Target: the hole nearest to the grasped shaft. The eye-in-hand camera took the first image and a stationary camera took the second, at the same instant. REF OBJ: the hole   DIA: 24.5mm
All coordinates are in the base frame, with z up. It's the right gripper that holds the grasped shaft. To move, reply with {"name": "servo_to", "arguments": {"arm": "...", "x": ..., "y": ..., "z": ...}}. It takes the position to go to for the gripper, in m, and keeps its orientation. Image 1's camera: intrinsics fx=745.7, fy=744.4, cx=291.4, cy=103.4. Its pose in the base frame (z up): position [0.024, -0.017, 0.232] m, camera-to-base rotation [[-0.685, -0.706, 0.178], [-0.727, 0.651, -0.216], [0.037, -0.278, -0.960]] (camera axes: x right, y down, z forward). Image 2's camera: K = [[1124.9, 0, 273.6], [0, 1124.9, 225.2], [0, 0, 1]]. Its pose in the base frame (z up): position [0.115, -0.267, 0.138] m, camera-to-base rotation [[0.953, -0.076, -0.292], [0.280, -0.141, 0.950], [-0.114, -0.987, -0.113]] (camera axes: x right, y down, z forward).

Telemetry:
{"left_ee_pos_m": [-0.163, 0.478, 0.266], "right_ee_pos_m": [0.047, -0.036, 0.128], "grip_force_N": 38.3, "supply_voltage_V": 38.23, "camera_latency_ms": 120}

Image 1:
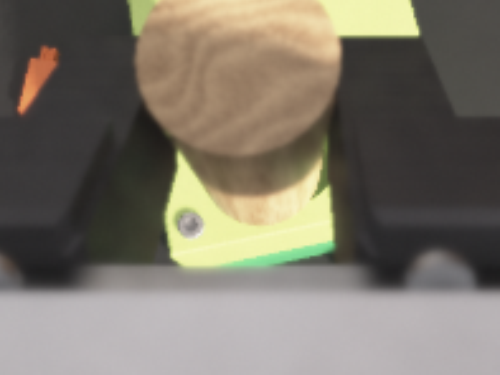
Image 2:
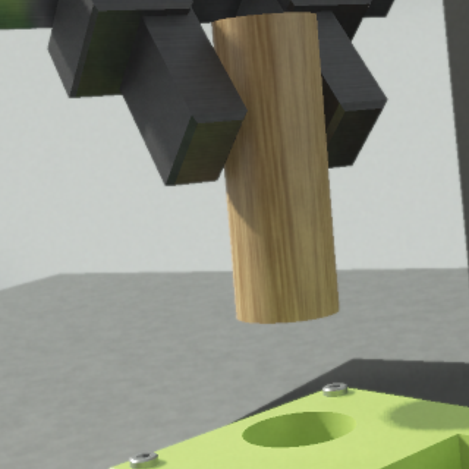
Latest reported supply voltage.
38.23 V

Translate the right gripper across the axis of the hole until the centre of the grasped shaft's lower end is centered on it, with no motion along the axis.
{"name": "servo_to", "arguments": {"arm": "right", "x": 0.049, "y": -0.045, "z": 0.128}}

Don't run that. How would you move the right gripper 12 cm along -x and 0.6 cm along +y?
{"name": "servo_to", "arguments": {"arm": "right", "x": -0.073, "y": -0.030, "z": 0.128}}
